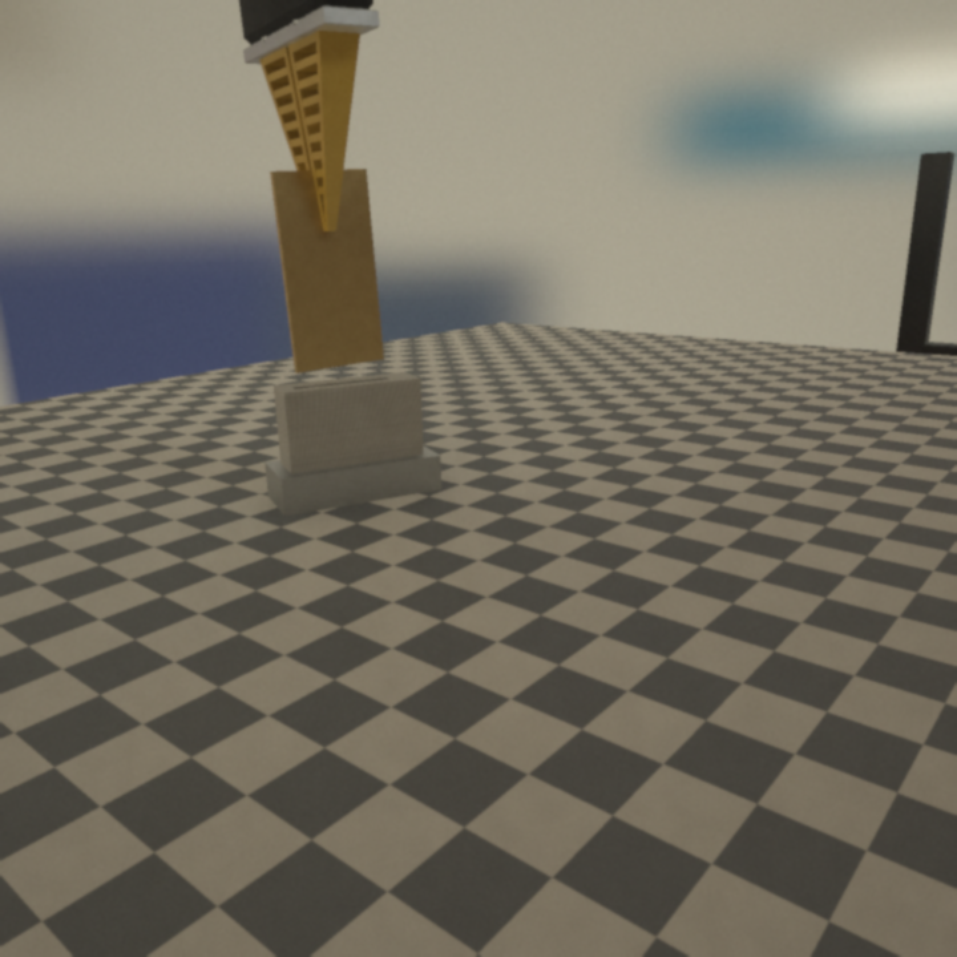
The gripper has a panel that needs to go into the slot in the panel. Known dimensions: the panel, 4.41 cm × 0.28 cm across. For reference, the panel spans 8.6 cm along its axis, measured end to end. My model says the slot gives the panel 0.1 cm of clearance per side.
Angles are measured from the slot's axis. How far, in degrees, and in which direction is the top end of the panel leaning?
2.1° to the left
